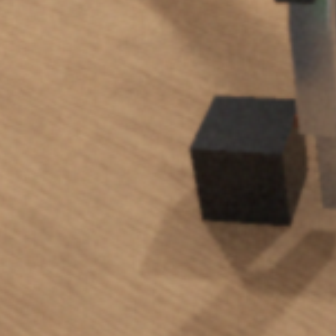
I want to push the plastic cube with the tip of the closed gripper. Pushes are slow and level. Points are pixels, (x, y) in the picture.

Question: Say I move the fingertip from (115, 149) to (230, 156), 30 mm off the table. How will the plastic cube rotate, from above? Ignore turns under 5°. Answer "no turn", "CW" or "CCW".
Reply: CCW

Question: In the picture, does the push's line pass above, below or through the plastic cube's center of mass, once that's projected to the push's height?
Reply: Below it

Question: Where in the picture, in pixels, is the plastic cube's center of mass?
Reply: (252, 159)

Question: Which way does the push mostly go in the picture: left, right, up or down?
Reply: right
